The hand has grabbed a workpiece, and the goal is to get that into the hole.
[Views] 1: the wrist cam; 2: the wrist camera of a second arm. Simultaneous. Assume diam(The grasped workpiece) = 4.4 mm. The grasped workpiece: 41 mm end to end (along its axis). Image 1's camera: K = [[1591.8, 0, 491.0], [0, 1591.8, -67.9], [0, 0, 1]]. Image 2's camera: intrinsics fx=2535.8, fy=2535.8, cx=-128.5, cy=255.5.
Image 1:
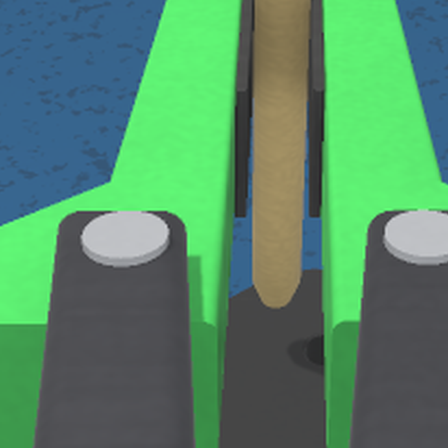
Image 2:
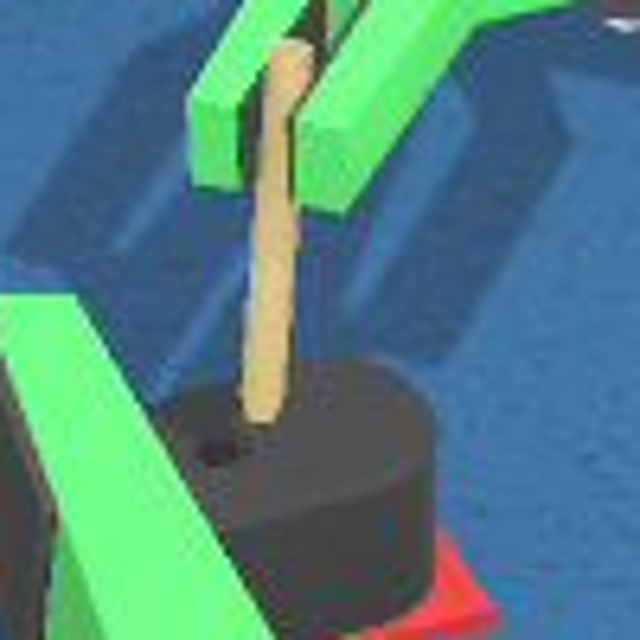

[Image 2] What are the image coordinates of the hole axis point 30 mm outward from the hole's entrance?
[201, 228]

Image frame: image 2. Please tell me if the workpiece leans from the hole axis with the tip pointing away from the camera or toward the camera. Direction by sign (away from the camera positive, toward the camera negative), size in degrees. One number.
-12.9

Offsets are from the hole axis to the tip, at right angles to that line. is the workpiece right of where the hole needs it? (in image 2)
yes

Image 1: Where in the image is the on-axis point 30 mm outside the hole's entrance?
[346, 71]

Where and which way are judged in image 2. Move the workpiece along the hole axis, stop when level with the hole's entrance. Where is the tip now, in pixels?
[262, 461]

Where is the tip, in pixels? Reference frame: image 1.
[276, 294]

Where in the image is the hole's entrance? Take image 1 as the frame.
[329, 348]

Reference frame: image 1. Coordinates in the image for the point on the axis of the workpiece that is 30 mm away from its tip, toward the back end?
[281, 59]

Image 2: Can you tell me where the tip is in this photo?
[260, 416]

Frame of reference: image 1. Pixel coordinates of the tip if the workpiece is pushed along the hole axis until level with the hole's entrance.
[273, 349]

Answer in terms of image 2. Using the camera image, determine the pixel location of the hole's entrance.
[216, 451]

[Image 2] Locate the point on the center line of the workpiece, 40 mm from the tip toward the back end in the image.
[289, 57]

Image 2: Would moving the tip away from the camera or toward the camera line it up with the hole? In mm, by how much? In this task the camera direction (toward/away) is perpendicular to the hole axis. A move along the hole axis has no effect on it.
away, 2 mm

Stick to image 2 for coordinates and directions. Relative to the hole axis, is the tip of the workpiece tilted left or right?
left

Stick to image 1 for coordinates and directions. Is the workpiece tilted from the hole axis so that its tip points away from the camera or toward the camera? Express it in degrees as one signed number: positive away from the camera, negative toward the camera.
14.6
